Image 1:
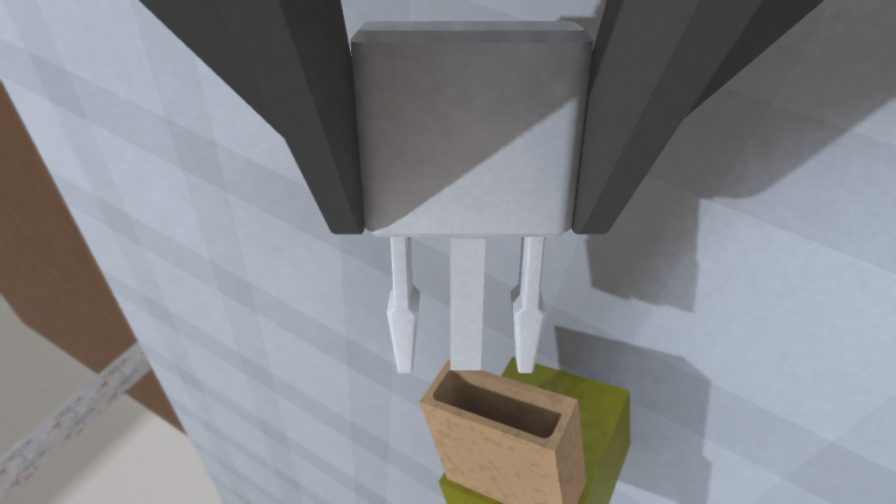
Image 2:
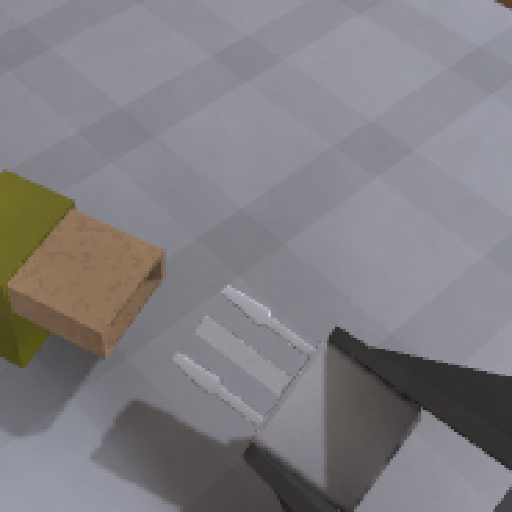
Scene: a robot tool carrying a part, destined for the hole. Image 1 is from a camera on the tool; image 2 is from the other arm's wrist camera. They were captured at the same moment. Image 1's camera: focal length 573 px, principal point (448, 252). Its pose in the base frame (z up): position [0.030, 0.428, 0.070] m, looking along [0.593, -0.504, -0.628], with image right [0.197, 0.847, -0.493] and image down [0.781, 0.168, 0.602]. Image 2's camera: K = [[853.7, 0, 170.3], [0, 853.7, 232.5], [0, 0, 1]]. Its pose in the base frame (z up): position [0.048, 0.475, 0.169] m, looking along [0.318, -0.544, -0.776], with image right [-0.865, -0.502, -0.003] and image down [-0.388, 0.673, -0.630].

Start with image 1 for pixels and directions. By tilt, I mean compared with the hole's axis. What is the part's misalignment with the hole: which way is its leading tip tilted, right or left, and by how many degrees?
Left, 12 degrees
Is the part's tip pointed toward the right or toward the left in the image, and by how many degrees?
Toward the left, 12°
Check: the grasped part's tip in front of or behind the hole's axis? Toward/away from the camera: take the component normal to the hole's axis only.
In front
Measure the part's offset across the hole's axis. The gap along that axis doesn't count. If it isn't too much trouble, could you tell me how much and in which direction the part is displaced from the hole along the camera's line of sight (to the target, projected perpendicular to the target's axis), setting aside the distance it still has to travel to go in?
3.7 mm toward the camera
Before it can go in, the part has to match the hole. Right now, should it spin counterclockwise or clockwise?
clockwise
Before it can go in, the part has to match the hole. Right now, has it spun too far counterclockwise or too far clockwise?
counterclockwise
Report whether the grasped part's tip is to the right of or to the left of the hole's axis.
Left
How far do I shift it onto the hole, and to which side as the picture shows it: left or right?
3.0 mm to the right
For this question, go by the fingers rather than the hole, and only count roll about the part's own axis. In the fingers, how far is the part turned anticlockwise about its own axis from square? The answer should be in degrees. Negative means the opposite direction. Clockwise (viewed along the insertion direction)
0
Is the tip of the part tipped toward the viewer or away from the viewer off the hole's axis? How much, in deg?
Toward, 7 degrees
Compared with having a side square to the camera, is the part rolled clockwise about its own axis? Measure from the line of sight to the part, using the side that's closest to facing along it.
No
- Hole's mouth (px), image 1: (496, 400)
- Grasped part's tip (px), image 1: (464, 357)
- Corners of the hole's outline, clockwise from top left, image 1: (450, 367), (566, 403), (549, 440), (429, 398)
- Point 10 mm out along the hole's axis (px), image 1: (486, 359)
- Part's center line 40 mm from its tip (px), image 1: (470, 62)
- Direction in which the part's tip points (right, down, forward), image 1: [0.00, 0.88, 0.48]
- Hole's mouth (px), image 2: (135, 304)
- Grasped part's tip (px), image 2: (200, 322)
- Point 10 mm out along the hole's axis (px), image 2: (176, 324)
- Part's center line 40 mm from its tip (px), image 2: (369, 450)
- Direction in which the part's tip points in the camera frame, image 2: [-0.79, -0.58, 0.19]
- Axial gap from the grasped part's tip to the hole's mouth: 15.5 mm
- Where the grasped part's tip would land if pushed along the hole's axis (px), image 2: (134, 290)
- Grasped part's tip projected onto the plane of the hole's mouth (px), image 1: (482, 424)
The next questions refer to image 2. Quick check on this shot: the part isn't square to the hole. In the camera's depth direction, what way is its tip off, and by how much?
Toward the camera, 9°
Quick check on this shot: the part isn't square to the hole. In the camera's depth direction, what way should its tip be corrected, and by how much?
Away from the camera, 9°
